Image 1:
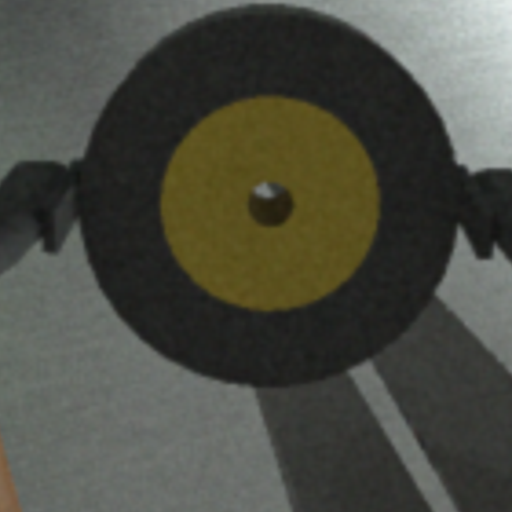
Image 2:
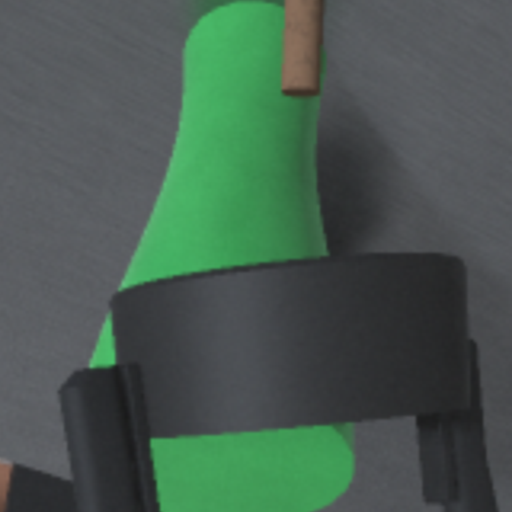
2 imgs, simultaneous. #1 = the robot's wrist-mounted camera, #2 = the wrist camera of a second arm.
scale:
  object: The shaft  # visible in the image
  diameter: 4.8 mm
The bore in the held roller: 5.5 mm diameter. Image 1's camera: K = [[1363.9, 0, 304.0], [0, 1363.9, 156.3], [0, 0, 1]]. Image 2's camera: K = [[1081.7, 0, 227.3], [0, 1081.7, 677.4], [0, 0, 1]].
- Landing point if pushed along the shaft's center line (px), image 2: (294, 83)
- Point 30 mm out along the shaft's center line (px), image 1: (253, 160)
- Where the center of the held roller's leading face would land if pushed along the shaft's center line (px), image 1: (248, 158)
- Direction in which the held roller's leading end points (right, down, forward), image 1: [-0.04, -0.18, 0.98]
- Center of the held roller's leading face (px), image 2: (285, 279)
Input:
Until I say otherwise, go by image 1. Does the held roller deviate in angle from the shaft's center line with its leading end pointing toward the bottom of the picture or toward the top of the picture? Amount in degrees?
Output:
4 deg up
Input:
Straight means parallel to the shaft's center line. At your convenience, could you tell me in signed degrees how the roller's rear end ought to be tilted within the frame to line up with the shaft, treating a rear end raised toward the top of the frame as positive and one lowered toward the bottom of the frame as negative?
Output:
+4°
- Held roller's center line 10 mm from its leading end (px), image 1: (269, 191)
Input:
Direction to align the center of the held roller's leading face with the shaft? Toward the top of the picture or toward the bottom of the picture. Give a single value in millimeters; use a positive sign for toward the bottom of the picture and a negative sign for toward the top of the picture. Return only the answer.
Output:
-3
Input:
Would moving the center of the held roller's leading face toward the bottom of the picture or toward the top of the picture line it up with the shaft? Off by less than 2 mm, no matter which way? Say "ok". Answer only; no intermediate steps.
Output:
Up
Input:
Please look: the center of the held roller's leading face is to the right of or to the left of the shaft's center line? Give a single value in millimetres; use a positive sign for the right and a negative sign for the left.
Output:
3
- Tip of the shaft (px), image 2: (300, 92)
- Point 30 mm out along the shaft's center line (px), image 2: (288, 342)
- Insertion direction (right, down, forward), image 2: [0.04, -0.97, -0.26]
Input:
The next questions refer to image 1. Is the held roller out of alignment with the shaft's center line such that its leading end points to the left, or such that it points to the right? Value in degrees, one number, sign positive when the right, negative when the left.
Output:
6
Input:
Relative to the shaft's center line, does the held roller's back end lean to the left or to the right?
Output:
Left
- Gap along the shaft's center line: 23 mm
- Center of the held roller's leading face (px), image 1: (268, 176)
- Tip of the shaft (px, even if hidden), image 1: (229, 138)
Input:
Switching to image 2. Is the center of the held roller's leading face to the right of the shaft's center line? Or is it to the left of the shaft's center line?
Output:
Left
